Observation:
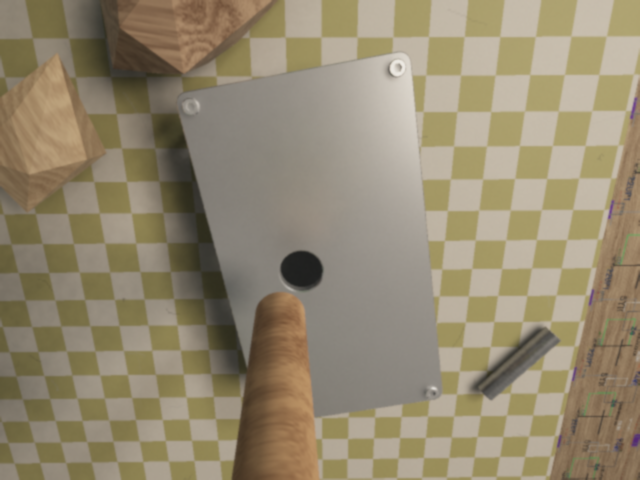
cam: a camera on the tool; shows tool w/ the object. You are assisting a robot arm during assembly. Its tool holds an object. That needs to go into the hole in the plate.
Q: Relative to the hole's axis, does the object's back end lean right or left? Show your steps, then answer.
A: Tip at (280, 314)
50 mm back along its center line: (277, 423)
If it were straight, that would be at (263, 421)
The difference has a component of 13.5 px right
At about 4.5 px/mm, that's 13.5 / 4.5 = 3.0 mm
Its back end leans asin(3.0 / 50) = 3° that way, so its tip points left
Final answer: Right
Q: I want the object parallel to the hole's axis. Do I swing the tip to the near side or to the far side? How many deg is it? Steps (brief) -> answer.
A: Tip at (280, 314)
50 mm back along its center line: (277, 423)
If it were straight, that would be at (263, 421)
The difference has a component of 0.2 px to the far side
At about 3.64 px/mm, that's 0.2 / 3.64 = 0.1 mm
Its back end leans asin(0.1 / 50) = 0° that way
Final answer: 0 deg
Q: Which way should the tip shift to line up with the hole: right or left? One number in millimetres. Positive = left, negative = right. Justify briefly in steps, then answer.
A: Tip at (280, 314), hole at (301, 271)
Gap along the axis ≈ 37.9 mm
Pushed straight in, it lands at (286, 271)
Its miss has a component of 14.5 px left
Scale that way ≈ 2.38 px/mm
Offset = 14.5 / 2.38 = 6.1 mm
Final answer: -6.1
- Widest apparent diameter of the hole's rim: 43 px
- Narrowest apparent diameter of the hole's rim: 40 px
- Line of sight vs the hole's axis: 23 deg
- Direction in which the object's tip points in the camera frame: [-0.07, -0.32, 0.94]
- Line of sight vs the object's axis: 29 deg
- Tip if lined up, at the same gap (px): (298, 314)
